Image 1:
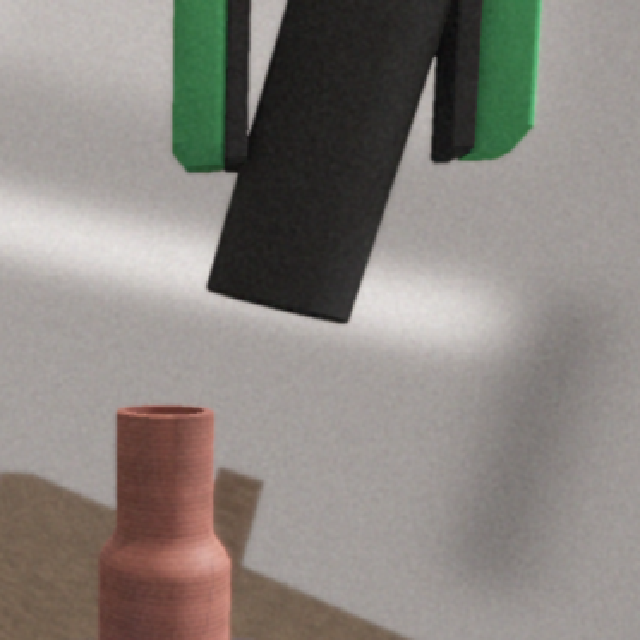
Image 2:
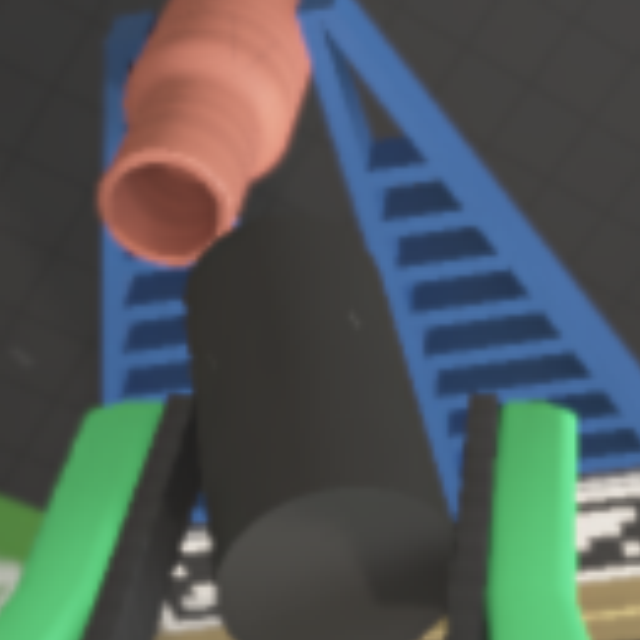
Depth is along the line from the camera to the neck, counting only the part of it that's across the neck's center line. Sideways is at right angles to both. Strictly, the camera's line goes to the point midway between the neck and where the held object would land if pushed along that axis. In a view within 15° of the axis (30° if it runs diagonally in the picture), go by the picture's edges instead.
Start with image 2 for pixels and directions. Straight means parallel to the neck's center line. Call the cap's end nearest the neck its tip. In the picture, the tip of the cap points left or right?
left
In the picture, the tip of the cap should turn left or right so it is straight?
right
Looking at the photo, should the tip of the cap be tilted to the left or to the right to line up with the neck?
To the right.
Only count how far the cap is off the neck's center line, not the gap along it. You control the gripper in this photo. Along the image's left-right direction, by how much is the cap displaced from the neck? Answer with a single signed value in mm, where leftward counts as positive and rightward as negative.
-10.3 mm
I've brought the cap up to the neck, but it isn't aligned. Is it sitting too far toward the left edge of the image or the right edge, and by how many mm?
The right edge, 10.3 mm
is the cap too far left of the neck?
no
